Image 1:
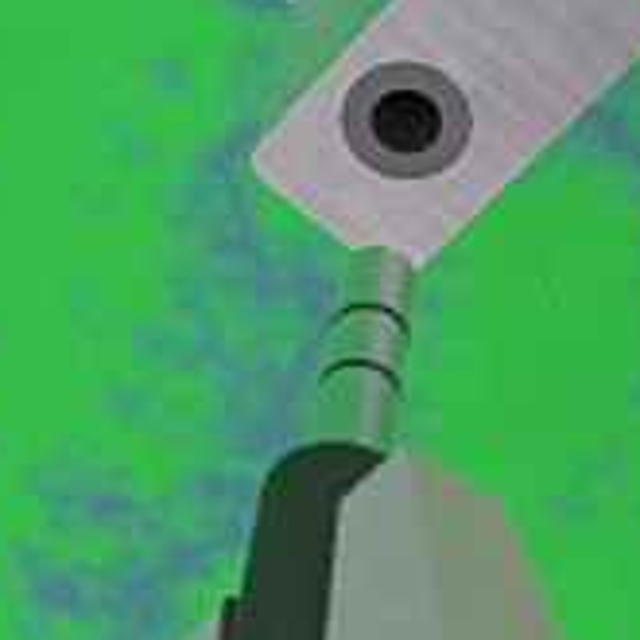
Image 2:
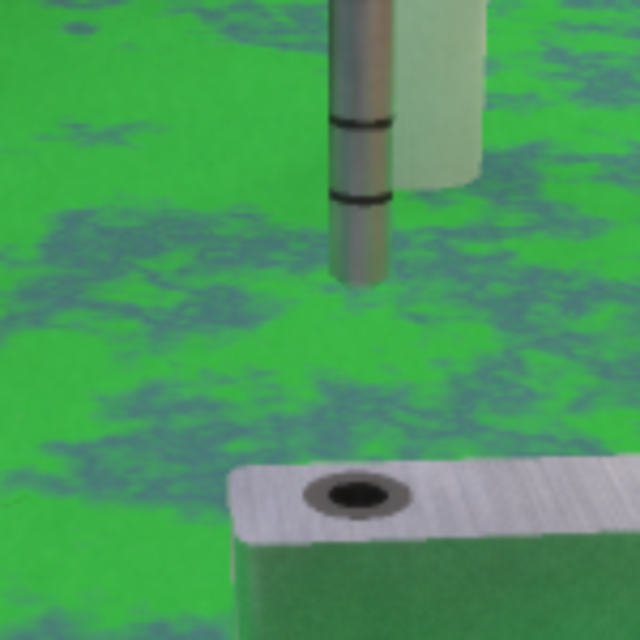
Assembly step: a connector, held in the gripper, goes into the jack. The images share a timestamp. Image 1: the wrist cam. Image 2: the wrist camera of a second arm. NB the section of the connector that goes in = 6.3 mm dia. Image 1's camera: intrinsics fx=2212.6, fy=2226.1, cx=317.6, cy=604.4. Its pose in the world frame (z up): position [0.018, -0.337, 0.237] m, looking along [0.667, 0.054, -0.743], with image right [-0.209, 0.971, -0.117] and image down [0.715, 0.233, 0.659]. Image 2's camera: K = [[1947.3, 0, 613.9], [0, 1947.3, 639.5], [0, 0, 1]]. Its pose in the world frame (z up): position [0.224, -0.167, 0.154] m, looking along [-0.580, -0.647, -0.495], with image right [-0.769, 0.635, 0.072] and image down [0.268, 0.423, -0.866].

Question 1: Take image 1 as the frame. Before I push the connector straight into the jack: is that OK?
Yes. It's lined up and straight, so guide it straight in.
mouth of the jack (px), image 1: x=406, y=121
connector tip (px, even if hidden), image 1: x=379, y=272
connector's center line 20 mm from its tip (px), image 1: x=354, y=420
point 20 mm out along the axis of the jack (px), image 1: x=384, y=242
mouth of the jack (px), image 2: x=358, y=495
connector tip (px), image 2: x=359, y=281
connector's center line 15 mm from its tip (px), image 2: x=360, y=137
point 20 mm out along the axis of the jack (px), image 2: x=359, y=322
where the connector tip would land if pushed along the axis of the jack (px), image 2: x=358, y=495
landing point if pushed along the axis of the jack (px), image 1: x=406, y=121
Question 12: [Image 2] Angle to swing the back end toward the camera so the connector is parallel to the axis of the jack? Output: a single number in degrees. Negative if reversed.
0
